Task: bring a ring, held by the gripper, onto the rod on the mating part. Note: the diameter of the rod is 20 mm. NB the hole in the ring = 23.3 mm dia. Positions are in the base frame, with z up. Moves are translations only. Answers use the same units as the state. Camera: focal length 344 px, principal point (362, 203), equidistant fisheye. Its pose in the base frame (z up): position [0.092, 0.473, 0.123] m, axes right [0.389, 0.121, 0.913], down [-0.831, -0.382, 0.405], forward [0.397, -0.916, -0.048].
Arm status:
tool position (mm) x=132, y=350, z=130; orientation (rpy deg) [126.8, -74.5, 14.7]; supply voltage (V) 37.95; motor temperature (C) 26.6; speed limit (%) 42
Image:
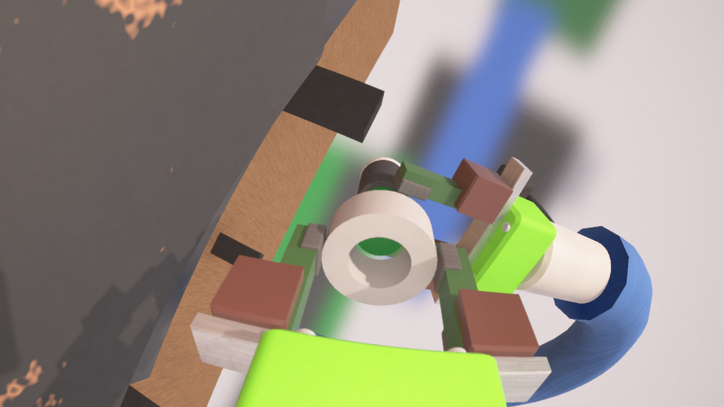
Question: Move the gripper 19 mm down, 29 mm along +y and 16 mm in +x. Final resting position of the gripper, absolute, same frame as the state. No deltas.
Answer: x=148, y=379, z=111
